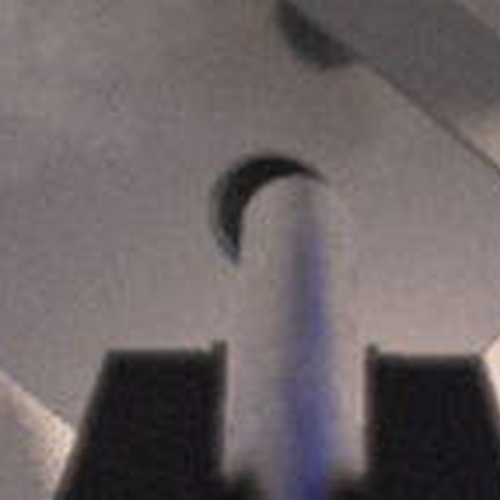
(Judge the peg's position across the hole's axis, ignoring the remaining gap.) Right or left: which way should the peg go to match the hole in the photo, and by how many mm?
Left, 1.9 mm

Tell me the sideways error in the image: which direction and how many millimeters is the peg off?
Right, 1.9 mm

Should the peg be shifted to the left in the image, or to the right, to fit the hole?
It should be shifted to the left.

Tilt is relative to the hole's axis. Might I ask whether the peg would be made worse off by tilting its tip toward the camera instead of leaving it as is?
Yes

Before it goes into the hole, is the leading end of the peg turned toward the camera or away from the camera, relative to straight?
toward

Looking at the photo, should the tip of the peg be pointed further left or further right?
It should be pointed further right.

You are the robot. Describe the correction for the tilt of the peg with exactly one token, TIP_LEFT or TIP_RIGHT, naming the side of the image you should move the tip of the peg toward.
TIP_RIGHT

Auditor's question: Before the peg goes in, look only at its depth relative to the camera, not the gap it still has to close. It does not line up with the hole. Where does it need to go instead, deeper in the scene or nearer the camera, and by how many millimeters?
Deeper in the scene, 4.7 mm

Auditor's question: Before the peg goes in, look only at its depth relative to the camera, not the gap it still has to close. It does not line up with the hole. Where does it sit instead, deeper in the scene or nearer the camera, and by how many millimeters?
Nearer the camera, 4.7 mm

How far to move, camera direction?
4.7 mm away from the camera.
